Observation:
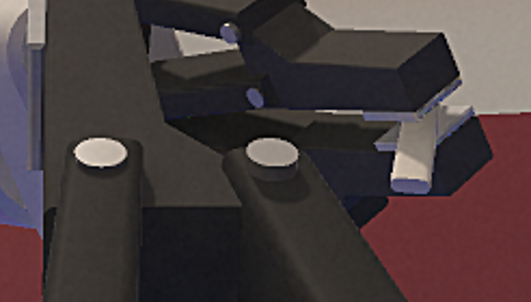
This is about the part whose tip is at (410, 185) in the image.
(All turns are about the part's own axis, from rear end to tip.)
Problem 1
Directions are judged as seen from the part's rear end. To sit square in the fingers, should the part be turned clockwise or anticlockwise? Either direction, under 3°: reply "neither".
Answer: clockwise
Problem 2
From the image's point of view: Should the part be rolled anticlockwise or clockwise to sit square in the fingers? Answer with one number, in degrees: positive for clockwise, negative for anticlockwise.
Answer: -22
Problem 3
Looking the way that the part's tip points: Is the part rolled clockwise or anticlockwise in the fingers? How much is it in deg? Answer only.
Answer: anticlockwise, 22°
